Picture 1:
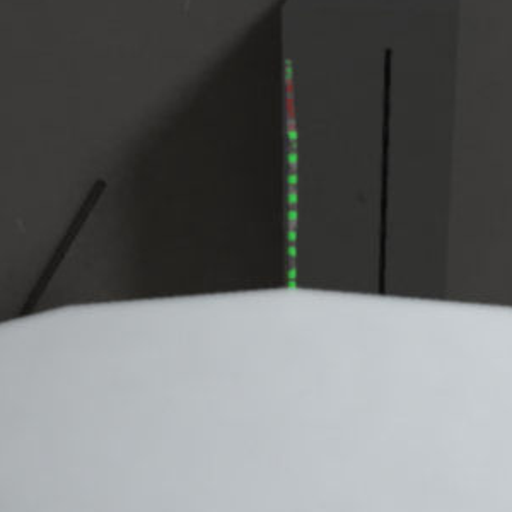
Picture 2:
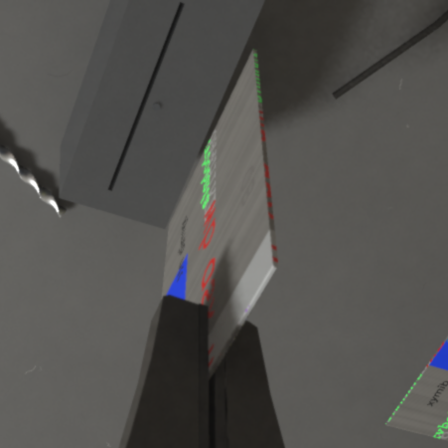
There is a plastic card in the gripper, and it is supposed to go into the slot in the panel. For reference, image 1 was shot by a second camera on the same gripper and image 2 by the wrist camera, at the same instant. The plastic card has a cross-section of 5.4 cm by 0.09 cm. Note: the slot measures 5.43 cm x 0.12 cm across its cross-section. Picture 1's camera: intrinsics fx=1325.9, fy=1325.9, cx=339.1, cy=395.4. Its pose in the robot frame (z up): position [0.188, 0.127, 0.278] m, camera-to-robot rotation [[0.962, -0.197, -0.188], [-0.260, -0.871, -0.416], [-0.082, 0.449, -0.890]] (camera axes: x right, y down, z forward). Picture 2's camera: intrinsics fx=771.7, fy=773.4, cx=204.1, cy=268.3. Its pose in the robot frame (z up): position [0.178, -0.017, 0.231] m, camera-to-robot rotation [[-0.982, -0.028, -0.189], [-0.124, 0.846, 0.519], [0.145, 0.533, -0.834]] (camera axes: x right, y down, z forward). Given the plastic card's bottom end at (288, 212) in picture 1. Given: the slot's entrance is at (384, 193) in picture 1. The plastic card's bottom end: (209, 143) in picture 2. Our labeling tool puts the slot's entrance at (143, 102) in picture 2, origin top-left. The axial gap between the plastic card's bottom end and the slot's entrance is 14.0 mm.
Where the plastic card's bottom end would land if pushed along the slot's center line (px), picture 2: (201, 123)

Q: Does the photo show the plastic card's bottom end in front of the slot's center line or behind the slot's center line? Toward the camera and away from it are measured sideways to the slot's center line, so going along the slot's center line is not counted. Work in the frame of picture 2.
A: Behind

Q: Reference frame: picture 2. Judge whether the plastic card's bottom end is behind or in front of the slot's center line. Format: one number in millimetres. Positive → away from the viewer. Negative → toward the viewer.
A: 10

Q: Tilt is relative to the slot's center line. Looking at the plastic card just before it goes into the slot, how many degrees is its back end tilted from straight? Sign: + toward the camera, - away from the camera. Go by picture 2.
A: -2°

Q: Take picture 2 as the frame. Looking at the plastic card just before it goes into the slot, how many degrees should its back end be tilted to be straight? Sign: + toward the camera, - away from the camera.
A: +2°
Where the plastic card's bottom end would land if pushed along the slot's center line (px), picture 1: (296, 188)

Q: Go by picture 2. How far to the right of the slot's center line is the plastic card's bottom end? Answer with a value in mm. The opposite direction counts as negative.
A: 13

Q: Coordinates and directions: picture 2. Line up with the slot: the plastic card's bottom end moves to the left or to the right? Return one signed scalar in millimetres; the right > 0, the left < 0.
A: -13
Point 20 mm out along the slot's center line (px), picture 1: (378, 228)
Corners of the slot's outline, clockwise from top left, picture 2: (178, 6), (183, 7), (113, 187), (109, 186)
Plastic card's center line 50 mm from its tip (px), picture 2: (206, 259)

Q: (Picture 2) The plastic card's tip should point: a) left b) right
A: a
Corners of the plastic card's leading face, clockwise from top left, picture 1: (285, 67), (290, 67), (290, 347), (285, 347)
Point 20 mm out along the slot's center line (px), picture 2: (150, 131)
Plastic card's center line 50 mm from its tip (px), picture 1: (289, 283)
